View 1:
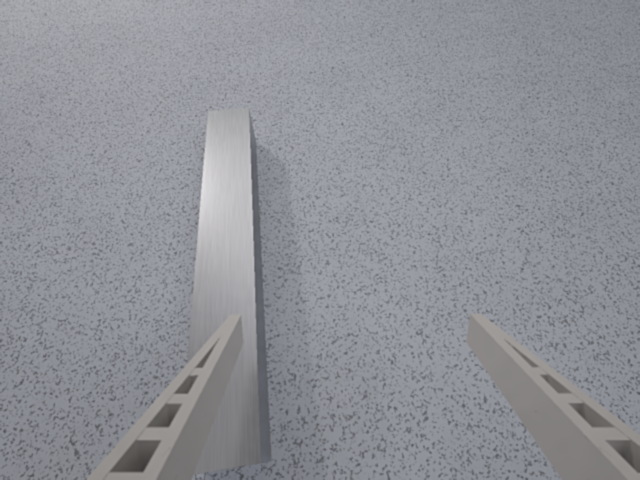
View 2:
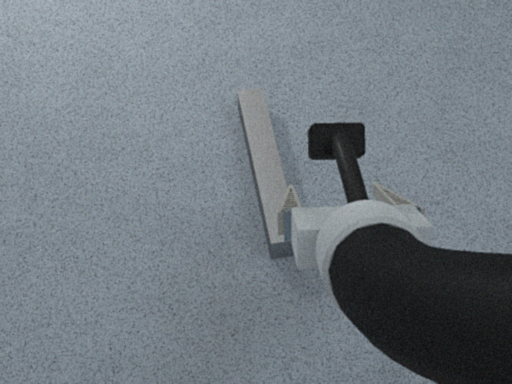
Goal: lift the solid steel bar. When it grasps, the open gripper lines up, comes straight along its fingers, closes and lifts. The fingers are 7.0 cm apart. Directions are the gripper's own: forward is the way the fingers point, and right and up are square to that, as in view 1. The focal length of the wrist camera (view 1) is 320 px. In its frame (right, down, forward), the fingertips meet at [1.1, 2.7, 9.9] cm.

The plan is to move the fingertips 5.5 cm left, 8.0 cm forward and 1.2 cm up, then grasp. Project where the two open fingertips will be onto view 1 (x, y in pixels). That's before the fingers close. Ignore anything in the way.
[175, 227] and [304, 227]

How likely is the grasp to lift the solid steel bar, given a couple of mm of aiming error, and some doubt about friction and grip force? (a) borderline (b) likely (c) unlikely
b
